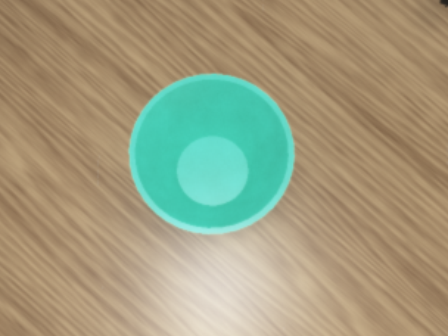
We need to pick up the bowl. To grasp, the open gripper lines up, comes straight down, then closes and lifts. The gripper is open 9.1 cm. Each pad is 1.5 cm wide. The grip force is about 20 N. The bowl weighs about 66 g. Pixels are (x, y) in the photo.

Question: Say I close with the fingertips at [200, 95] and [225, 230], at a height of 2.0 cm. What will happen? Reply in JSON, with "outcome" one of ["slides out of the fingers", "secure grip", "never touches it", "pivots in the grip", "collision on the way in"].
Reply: {"outcome": "collision on the way in"}
